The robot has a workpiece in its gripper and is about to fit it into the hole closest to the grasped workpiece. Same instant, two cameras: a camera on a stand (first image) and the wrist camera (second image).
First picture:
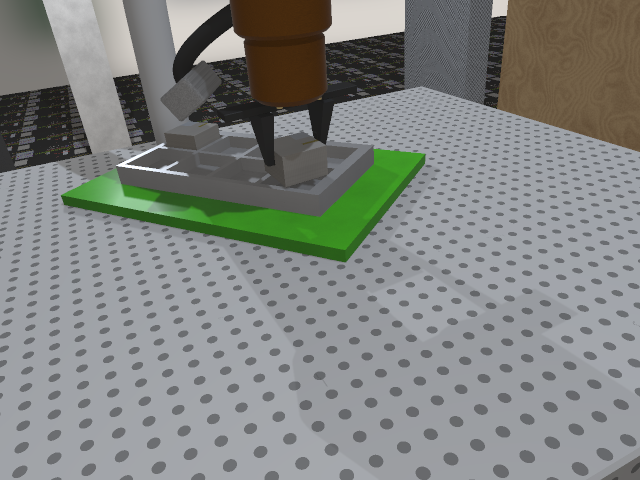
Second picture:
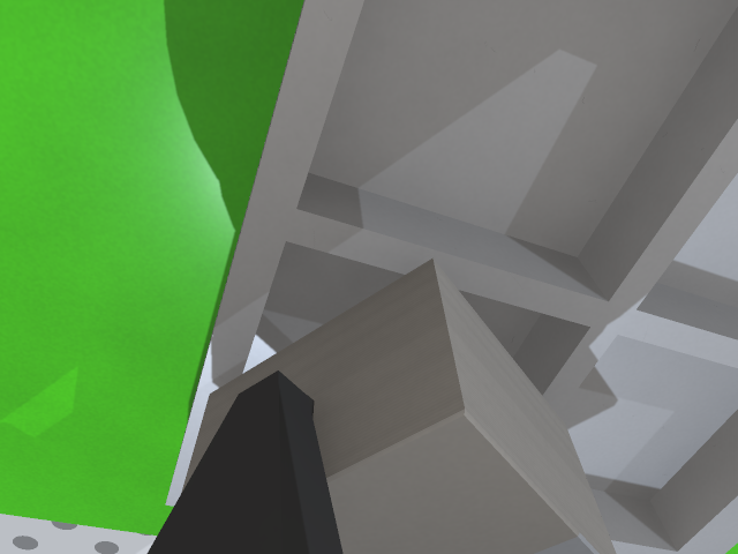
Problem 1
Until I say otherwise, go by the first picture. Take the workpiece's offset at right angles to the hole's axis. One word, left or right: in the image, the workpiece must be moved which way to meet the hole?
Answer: right
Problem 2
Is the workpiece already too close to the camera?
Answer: No
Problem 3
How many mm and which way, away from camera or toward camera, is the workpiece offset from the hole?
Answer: 0.9 mm away from the camera.
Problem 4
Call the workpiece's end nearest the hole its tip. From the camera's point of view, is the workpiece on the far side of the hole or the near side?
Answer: The far side
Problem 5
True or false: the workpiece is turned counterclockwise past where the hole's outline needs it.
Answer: False
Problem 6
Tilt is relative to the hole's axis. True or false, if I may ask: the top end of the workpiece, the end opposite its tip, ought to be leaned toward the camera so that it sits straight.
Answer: False
